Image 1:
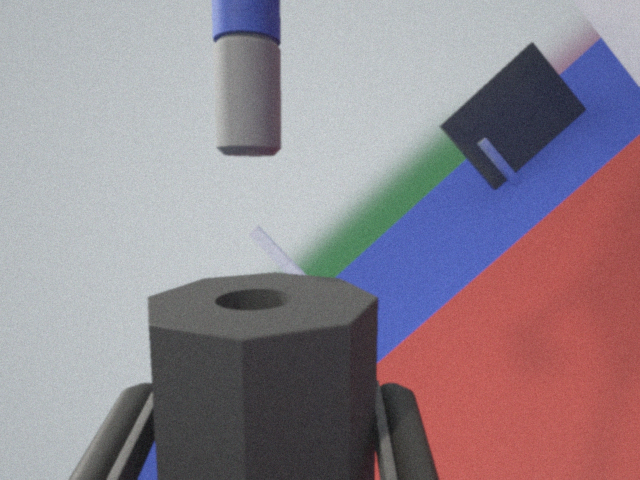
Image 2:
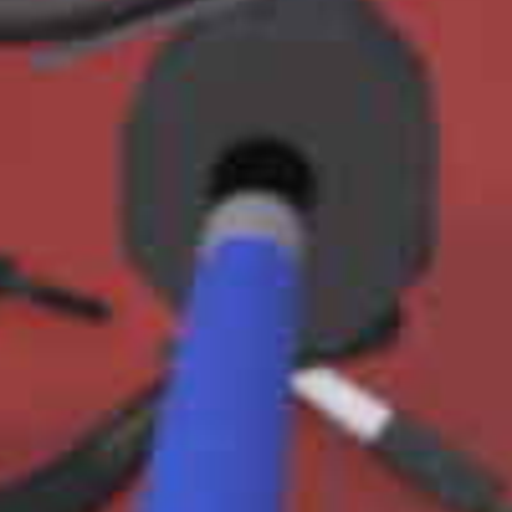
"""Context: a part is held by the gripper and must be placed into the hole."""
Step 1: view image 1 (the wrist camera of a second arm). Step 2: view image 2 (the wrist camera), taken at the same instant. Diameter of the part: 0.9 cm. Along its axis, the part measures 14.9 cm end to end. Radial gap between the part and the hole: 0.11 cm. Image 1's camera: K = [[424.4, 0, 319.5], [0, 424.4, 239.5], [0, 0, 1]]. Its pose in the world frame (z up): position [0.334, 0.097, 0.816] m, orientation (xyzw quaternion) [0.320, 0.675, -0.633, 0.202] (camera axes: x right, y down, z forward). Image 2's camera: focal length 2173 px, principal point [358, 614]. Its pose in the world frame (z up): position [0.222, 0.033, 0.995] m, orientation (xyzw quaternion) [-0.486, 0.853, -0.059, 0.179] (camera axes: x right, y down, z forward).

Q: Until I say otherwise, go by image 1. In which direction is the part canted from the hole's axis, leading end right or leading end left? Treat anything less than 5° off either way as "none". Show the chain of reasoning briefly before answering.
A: Leading end at [249, 155]
10 mm back along its center line: [248, 80]
If it were straight, that would be at [247, 80]
The difference has a component of 0.4 px right
At about 7.48 px/mm, that's 0.4 / 7.48 = 0.1 mm
Its tail end leans asin(0.1 / 10) = 1° that way, so its leading end points left
So: none
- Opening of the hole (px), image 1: [254, 298]
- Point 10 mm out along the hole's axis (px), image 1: [253, 230]
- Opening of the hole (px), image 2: [262, 192]
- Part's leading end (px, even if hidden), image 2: [254, 240]
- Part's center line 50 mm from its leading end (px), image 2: [225, 426]
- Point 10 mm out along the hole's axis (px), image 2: [259, 216]
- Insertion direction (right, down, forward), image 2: [0.00, -0.41, 0.91]
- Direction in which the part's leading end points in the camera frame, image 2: [0.00, -0.41, 0.91]
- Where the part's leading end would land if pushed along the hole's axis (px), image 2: [263, 188]
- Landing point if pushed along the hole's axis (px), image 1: [252, 298]

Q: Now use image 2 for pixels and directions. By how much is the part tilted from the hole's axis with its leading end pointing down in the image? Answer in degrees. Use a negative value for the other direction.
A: 0
